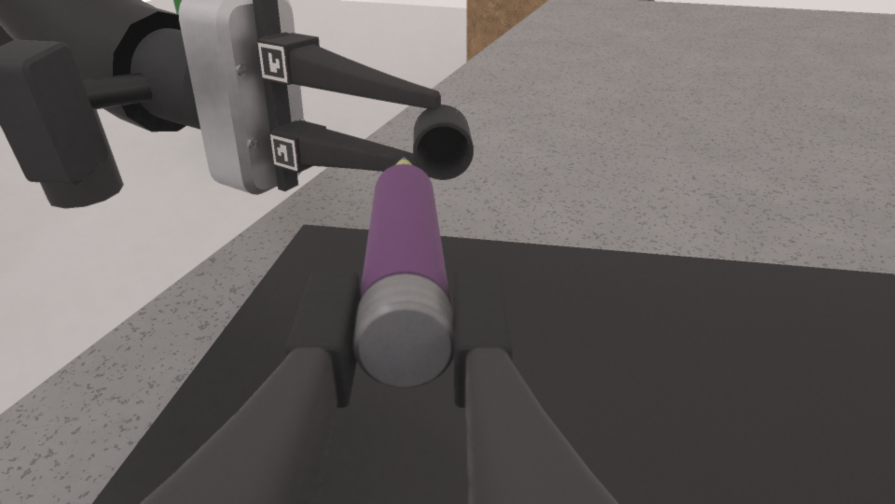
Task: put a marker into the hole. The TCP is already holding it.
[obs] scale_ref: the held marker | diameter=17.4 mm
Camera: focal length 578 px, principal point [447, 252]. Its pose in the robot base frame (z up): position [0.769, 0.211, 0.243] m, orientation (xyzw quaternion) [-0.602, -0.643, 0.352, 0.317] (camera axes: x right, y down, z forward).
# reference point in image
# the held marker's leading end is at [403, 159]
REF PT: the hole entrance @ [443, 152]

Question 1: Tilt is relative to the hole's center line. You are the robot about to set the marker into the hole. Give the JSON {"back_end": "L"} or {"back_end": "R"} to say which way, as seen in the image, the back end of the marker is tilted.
{"back_end": "R"}

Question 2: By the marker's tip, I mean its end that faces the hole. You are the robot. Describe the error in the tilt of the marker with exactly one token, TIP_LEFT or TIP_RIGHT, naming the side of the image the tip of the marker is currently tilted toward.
TIP_LEFT

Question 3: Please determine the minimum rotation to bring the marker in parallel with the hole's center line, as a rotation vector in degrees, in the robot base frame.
[0, 5, -2]

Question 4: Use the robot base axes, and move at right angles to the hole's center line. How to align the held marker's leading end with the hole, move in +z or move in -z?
-z

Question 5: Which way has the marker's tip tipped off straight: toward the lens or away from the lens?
Away from the lens, by 4.8°.

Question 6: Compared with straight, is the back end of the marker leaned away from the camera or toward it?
Toward the camera

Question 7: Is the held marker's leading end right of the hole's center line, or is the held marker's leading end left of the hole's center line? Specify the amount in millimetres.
15 mm left

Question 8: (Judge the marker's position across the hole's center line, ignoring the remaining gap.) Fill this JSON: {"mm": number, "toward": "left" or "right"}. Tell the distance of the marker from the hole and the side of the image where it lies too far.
{"mm": 15, "toward": "left"}

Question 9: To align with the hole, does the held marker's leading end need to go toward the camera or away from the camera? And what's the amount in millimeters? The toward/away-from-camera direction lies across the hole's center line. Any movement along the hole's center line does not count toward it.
4 mm away

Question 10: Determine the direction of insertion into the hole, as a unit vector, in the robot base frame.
[-0.99, -0.12, -0.07]

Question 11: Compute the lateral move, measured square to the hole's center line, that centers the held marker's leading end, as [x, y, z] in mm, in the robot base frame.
[-1.4, 14.4, -4.4]
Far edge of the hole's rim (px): [443, 176]
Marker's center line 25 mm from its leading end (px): [404, 181]
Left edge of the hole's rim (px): [417, 152]
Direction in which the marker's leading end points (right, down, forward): [-0.07, -0.41, 0.91]
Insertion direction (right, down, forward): [-0.04, -0.49, 0.87]
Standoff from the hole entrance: 19 mm
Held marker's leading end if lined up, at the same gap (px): [445, 170]
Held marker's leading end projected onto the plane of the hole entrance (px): [405, 142]
